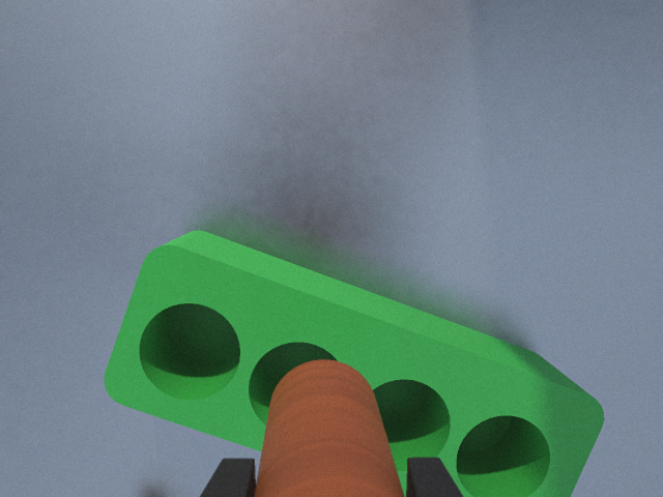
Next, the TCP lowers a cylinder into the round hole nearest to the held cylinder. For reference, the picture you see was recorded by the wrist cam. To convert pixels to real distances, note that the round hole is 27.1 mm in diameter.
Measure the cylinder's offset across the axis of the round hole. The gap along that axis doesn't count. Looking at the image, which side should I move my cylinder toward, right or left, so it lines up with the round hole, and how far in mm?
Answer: Left, 6 mm

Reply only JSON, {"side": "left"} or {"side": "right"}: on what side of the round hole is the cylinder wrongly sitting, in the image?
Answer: {"side": "right"}

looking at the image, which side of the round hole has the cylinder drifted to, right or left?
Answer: right

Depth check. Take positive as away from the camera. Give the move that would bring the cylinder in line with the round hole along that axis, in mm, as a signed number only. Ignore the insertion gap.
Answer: +8

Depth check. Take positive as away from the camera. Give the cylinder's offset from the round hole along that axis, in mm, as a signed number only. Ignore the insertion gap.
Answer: -8

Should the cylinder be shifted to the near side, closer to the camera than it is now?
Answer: No
